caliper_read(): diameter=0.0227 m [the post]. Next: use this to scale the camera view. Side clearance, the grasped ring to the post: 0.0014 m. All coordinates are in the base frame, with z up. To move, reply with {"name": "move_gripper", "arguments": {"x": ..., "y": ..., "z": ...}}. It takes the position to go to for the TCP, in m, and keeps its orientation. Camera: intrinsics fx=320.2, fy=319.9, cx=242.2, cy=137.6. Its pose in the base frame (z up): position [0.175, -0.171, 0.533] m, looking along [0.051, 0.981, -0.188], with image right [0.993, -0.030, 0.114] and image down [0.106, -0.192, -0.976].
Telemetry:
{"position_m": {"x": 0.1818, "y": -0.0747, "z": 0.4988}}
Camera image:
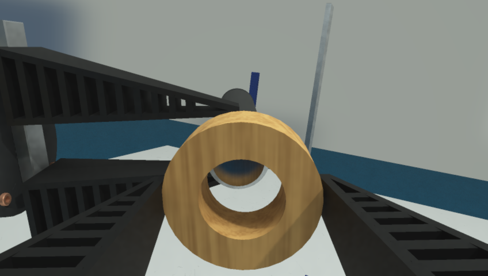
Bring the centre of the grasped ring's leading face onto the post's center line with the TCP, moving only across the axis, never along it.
{"name": "move_gripper", "arguments": {"x": 0.1794, "y": -0.0750, "z": 0.5022}}
